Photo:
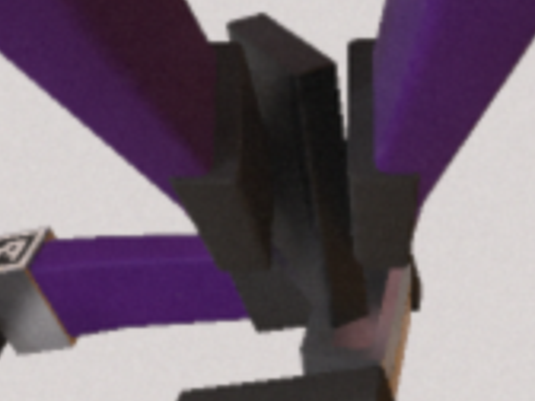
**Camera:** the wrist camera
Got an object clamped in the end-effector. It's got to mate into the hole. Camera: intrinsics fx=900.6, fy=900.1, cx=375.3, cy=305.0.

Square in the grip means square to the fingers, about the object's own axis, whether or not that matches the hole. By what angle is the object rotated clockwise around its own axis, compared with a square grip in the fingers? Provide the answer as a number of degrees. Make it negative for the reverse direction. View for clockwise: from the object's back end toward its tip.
-27.3
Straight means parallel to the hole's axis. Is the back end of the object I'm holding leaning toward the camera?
No.
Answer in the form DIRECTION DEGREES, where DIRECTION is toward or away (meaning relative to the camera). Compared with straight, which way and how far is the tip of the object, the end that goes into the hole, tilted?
toward 4.6
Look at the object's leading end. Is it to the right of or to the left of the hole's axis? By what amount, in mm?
Left, 7.6 mm
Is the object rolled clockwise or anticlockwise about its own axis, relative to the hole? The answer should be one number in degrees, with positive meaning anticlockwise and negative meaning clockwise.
37.2
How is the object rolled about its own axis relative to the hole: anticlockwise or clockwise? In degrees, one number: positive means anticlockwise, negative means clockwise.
37.2
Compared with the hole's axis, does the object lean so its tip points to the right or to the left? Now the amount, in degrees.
Right, 3.3°
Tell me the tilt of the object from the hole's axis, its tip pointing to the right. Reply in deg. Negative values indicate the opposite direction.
3.3
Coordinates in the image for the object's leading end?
(318, 284)
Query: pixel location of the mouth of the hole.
(358, 289)
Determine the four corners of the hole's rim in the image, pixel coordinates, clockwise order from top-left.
(347, 237), (396, 241), (371, 349), (315, 344)
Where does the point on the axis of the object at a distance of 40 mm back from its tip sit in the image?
(284, 86)
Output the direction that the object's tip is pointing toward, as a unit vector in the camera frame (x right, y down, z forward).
[0.10, 0.80, 0.60]
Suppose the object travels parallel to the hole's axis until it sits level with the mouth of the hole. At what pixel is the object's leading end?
(318, 290)
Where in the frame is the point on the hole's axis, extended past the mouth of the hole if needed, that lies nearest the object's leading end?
(358, 283)
